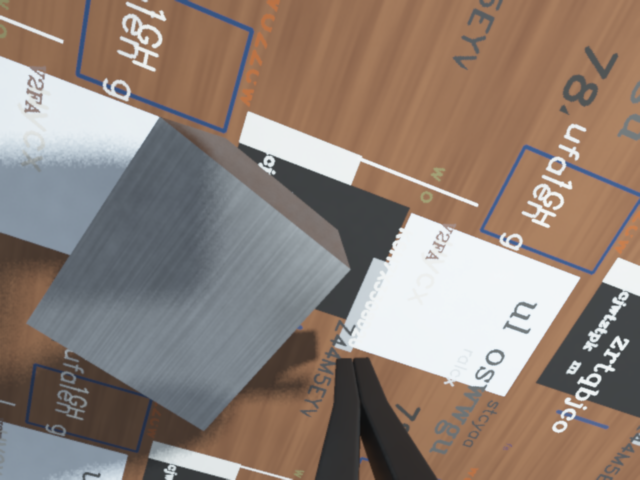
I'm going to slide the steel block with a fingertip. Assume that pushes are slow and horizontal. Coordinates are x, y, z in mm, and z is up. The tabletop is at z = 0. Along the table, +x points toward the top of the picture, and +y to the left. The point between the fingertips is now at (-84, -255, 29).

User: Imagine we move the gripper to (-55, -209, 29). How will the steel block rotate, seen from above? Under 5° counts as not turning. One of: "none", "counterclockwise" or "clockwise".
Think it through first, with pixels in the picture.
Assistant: The push goes from (352, 375) to (222, 305).
In the picture, it goes mostly left.
The center of mass is at (216, 266). Projected to the push's height, it's at (211, 271).
The push's line passes below the center of mass.
Pushing left, below the center of mass, turns it clockwise.
Answer: clockwise

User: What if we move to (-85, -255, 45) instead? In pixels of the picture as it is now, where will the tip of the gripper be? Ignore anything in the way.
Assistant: (359, 415)
